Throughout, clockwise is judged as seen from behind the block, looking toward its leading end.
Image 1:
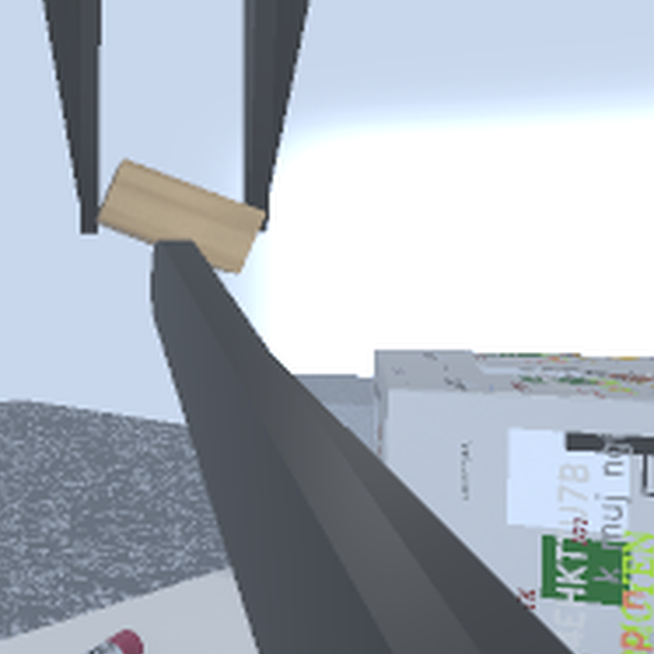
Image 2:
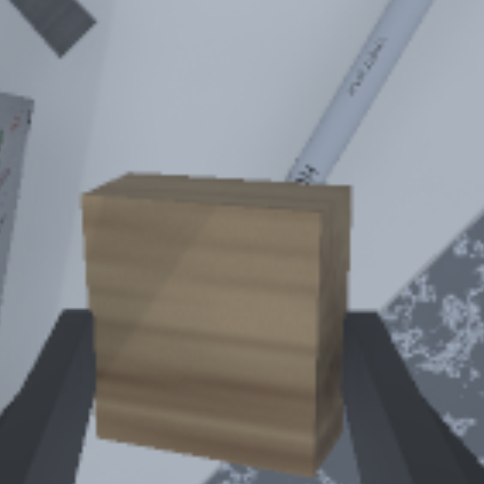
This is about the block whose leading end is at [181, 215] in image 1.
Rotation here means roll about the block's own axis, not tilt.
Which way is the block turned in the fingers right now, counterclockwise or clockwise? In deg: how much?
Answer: counterclockwise, 22 deg

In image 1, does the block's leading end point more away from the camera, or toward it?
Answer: toward
